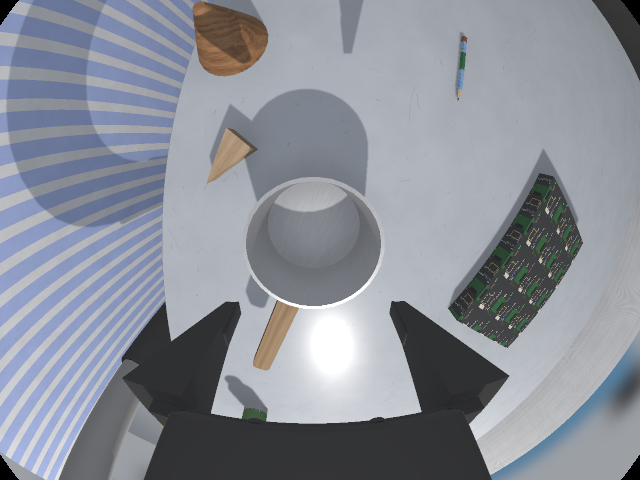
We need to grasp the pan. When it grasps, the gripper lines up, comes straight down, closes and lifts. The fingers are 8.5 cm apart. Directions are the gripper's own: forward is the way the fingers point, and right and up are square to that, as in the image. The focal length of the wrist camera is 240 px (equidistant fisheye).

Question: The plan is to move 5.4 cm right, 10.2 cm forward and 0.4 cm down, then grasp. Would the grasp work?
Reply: Yes.
